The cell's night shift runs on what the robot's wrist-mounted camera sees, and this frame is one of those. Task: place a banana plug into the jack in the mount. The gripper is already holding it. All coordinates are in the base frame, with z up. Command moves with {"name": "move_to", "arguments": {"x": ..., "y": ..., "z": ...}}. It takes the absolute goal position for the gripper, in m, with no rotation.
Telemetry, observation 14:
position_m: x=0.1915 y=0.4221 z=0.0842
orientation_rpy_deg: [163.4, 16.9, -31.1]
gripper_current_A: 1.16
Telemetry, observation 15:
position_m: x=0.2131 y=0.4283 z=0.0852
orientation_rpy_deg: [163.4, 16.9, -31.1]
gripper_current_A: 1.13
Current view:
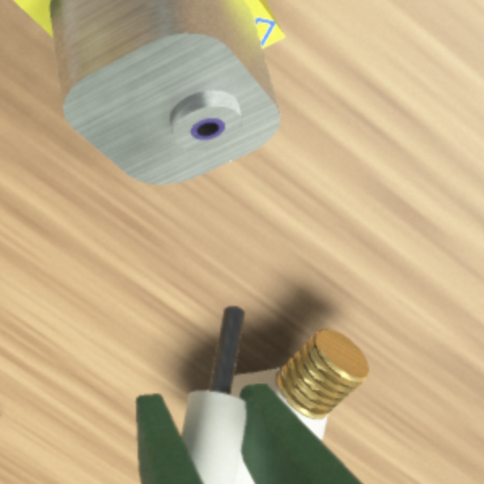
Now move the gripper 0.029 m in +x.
{"name": "move_to", "arguments": {"x": 0.2421, "y": 0.4283, "z": 0.0852}}
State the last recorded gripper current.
1.13 A
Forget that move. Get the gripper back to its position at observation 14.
{"name": "move_to", "arguments": {"x": 0.1915, "y": 0.4221, "z": 0.0842}}
